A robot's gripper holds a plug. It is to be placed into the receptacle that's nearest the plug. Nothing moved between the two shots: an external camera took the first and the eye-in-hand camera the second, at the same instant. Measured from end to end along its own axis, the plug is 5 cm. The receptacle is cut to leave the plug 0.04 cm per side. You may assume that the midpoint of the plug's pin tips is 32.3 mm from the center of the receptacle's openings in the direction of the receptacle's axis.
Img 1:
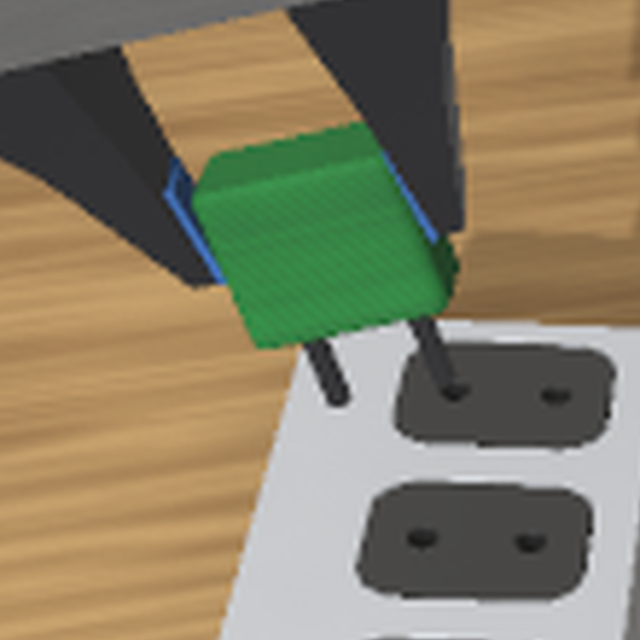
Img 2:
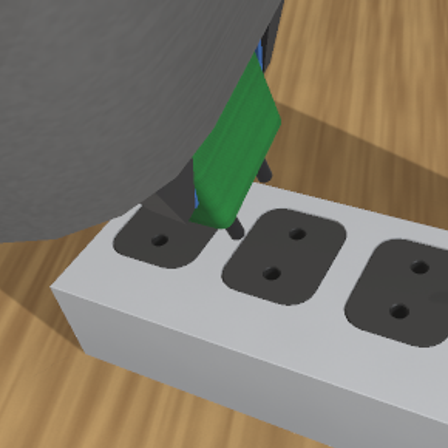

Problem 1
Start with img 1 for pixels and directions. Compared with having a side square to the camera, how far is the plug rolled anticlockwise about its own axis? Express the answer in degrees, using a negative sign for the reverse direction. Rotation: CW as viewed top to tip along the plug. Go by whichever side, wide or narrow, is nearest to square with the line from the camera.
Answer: -21.2
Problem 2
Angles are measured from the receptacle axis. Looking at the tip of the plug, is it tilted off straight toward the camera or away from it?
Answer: Toward
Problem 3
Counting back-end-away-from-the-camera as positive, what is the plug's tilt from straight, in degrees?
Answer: 4.3 degrees
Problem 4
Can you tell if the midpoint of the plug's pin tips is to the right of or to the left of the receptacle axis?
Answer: left
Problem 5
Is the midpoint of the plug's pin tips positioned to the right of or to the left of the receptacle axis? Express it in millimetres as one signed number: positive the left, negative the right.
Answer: +13.7
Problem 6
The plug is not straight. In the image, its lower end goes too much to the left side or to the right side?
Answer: right
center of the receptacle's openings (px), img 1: [476, 539]
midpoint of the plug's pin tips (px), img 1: [393, 391]
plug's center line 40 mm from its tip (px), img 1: [315, 203]
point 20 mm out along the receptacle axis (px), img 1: [474, 451]
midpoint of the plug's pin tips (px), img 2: [251, 205]
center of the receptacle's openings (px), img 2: [285, 253]
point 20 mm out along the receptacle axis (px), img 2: [278, 207]
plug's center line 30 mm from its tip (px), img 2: [216, 138]
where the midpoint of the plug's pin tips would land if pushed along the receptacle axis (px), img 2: [265, 282]
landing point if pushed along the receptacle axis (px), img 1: [398, 536]
